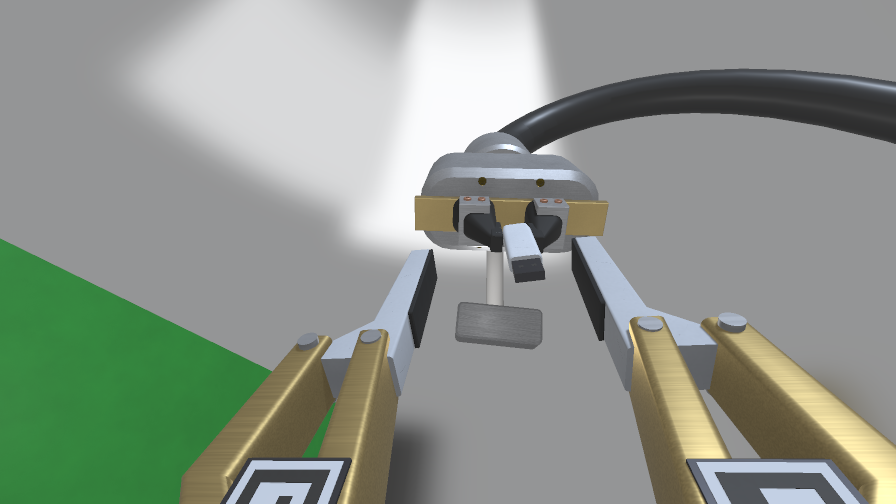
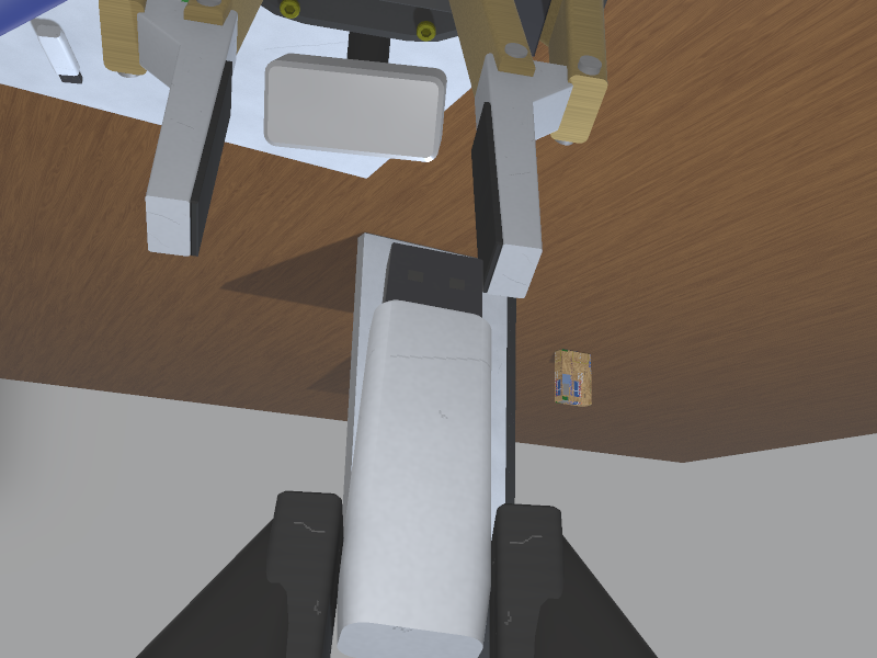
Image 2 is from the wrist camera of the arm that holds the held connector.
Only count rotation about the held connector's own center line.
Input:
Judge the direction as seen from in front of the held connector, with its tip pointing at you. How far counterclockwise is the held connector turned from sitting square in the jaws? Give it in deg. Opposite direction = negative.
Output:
10

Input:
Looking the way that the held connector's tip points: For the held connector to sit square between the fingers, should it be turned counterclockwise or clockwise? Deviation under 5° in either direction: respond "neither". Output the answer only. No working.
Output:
Counterclockwise

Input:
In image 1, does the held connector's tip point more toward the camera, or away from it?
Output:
Toward

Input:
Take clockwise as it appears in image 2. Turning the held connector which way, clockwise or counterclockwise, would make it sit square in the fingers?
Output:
Counterclockwise
